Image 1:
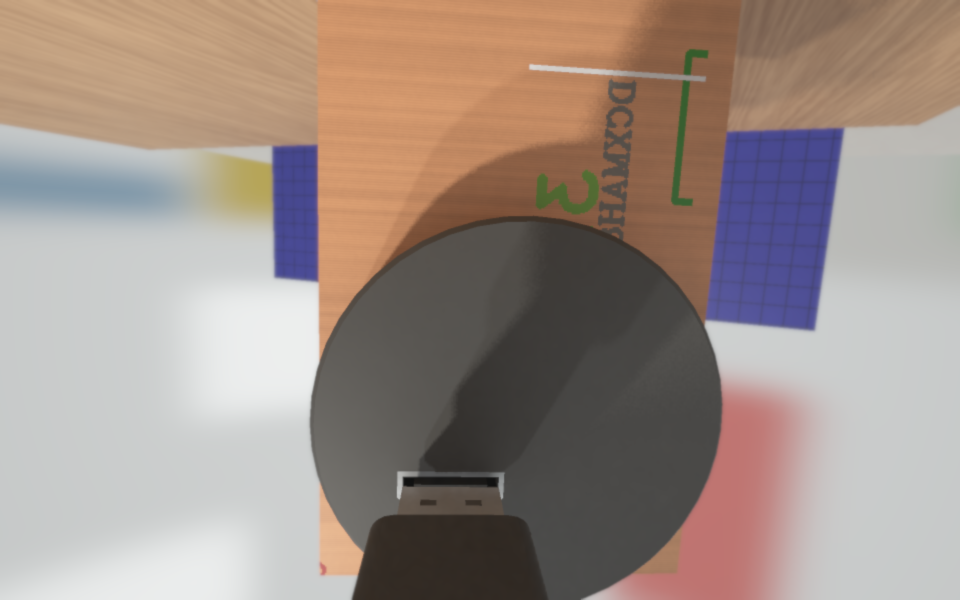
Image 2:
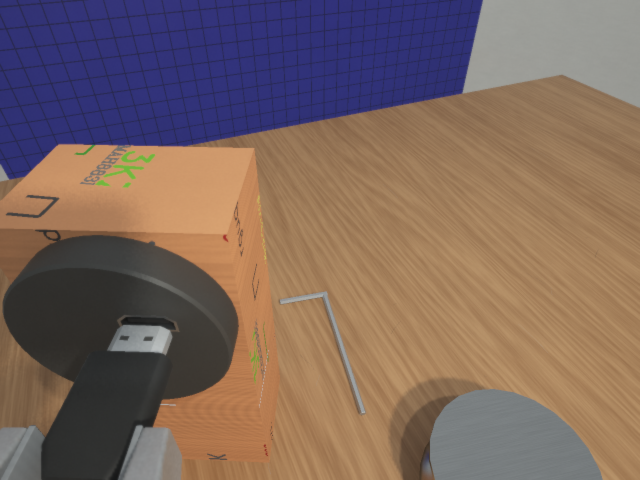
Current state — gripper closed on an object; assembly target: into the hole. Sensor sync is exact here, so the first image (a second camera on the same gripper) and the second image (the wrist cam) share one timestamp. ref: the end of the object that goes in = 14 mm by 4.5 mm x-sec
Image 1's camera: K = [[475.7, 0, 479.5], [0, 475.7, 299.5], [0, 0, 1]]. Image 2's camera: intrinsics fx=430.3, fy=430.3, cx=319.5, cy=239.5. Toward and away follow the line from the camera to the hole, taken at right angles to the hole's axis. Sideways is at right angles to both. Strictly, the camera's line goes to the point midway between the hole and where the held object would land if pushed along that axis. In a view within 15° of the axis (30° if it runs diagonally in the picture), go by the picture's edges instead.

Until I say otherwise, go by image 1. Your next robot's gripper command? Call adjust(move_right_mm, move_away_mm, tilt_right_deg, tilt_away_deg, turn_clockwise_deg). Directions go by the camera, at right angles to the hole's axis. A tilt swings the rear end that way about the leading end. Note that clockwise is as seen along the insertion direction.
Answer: adjust(0.0, 0.0, 0, 0, 0)
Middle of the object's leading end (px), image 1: (450, 500)
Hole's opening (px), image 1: (450, 491)
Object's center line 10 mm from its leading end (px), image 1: (450, 545)
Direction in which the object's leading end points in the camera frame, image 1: [-0.06, -0.14, 0.99]
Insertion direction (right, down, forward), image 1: [-0.06, -0.14, 0.99]
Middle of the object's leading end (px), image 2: (144, 330)
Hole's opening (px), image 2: (147, 323)
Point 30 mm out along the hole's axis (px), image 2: (99, 434)
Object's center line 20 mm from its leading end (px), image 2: (114, 401)
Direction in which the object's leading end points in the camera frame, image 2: [0.04, -0.65, 0.76]
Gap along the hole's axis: 2.3 mm
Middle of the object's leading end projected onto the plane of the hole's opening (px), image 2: (147, 323)
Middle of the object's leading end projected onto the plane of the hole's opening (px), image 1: (450, 491)
